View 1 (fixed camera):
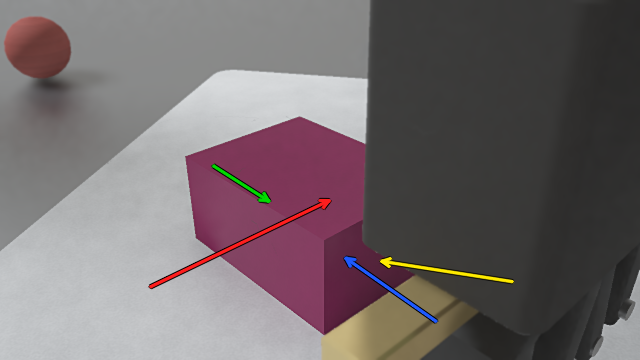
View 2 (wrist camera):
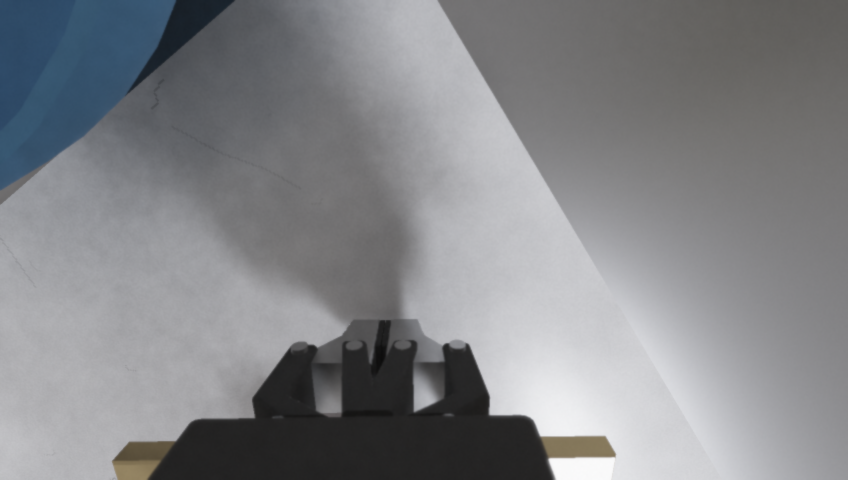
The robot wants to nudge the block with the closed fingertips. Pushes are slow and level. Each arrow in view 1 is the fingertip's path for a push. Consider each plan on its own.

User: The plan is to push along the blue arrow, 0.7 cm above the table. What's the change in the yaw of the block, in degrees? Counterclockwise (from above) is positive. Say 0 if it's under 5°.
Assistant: 0

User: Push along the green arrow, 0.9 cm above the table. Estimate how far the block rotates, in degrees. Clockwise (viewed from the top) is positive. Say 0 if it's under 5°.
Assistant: 0
